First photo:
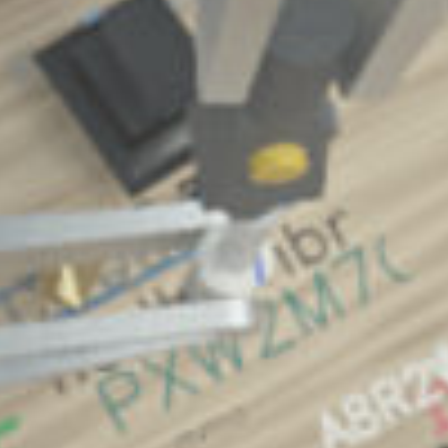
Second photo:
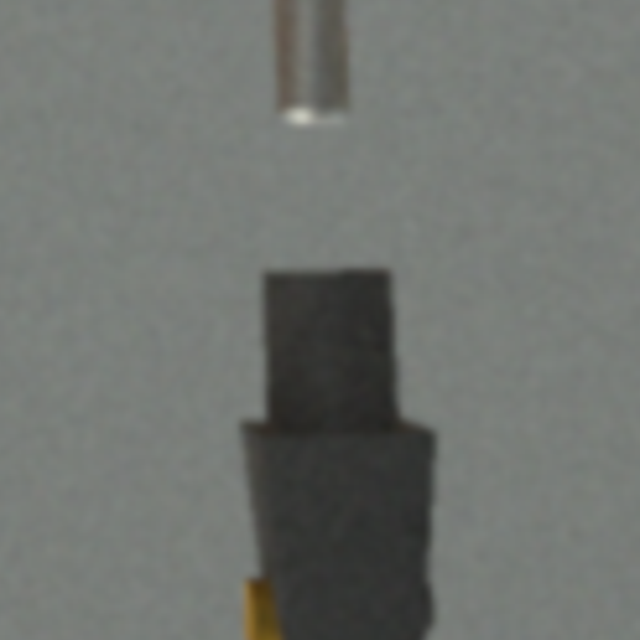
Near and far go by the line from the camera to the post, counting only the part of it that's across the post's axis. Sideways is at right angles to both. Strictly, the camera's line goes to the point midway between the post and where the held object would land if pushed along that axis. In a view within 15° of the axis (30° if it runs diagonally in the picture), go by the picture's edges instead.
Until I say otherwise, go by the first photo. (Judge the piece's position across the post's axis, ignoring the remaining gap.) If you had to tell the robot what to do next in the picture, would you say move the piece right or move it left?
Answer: I'd say move it right.
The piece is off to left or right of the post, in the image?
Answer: Left
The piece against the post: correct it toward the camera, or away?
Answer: away
